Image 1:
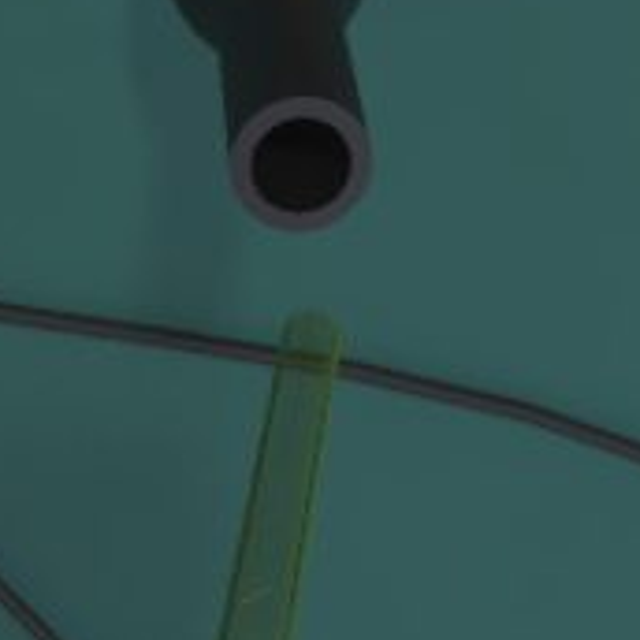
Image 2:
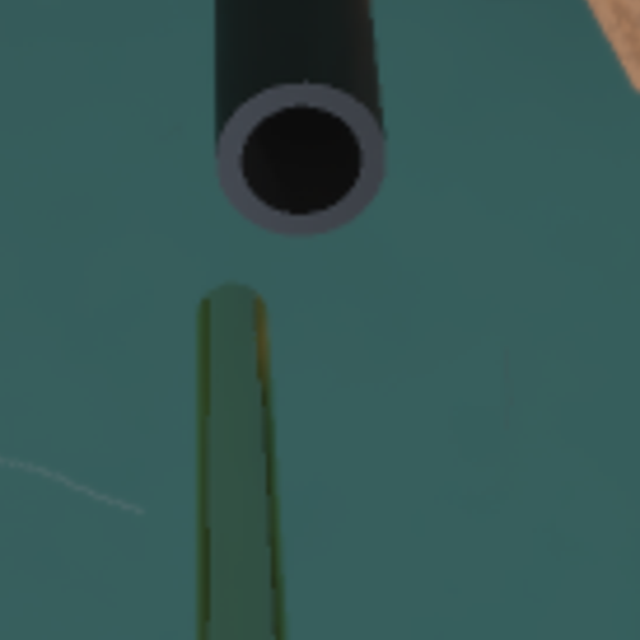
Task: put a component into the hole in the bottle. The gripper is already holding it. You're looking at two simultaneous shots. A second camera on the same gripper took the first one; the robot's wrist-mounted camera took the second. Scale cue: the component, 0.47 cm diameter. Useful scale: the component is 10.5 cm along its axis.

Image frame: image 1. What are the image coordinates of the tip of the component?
(311, 336)

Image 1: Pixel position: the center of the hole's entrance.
(301, 165)

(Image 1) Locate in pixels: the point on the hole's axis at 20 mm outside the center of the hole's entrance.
(317, 270)

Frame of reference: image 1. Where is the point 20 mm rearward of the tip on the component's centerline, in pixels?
(288, 461)

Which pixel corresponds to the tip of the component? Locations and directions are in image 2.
(232, 317)

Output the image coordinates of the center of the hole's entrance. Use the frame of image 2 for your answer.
(301, 161)

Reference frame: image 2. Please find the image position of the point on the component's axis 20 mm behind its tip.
(236, 444)

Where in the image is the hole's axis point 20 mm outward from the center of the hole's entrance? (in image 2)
(308, 303)

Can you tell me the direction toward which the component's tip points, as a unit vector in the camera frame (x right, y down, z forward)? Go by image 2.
[-0.01, -0.48, 0.88]

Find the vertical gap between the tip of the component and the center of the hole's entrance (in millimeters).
21 mm

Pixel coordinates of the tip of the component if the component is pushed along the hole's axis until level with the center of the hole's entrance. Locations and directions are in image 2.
(231, 162)

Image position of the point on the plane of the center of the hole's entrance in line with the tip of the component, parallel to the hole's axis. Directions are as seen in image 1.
(294, 220)

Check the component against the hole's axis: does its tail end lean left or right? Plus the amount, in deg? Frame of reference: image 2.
right, 1 deg

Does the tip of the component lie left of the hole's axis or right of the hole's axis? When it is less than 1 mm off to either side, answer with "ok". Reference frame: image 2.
left

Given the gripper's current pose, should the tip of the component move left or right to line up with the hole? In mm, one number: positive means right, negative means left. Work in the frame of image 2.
+5

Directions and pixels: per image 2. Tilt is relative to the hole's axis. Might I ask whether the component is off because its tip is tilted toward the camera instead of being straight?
No

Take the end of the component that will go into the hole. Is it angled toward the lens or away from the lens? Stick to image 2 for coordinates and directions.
Away from the lens

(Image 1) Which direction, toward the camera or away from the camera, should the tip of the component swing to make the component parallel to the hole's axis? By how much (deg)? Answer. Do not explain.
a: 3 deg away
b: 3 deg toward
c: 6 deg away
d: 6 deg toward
b

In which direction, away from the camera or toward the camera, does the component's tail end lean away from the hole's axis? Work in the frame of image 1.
toward

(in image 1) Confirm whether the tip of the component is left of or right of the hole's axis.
left
